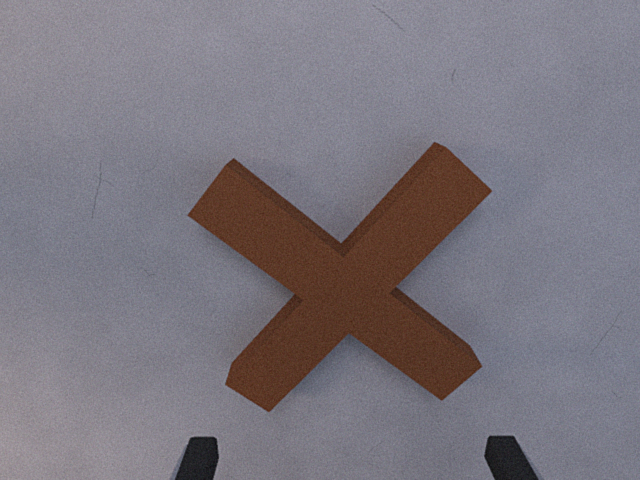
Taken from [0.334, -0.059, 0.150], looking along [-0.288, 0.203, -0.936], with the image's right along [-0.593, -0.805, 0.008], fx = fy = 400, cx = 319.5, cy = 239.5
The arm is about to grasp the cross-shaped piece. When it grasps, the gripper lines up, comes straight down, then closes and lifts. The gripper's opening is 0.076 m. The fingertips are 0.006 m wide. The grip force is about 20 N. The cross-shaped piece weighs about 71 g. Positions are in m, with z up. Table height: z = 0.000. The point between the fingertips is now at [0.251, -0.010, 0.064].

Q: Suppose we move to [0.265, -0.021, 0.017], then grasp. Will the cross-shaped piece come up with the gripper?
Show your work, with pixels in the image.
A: Open fingertips: [244, 308] and [444, 308]
Their height above the table: 0.017 m
Way in: clear.
Between the pads: nothing. They close 0.003 m short of it.
Answer: No

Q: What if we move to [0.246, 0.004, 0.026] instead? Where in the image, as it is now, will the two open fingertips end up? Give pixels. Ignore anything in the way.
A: [224, 389] and [421, 388]

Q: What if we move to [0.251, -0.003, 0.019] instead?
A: [230, 360] and [423, 359]

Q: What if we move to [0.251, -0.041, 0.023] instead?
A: [308, 314] and [516, 314]

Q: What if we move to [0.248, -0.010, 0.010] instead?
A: [253, 341] and [436, 341]

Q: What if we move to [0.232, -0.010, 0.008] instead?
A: [278, 364] and [454, 363]

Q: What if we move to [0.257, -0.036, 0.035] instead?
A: [286, 329] and [511, 329]

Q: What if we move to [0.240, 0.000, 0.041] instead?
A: [233, 422] and [448, 421]
